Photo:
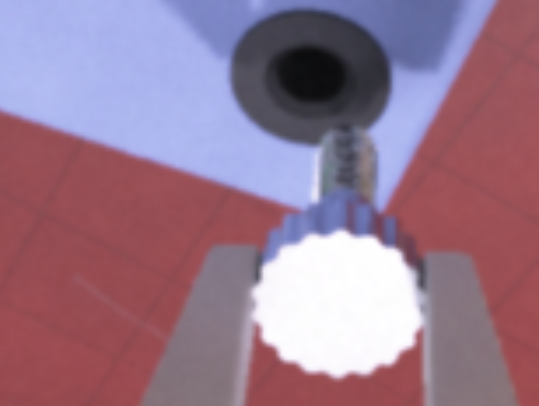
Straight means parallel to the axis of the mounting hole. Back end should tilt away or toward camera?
away
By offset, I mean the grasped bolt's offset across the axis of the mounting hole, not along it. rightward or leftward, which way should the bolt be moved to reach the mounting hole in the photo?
leftward
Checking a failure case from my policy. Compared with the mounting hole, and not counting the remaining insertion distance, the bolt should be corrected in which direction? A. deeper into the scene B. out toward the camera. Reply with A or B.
B
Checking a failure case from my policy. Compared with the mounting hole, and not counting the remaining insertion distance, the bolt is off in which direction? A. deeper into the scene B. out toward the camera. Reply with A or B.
A
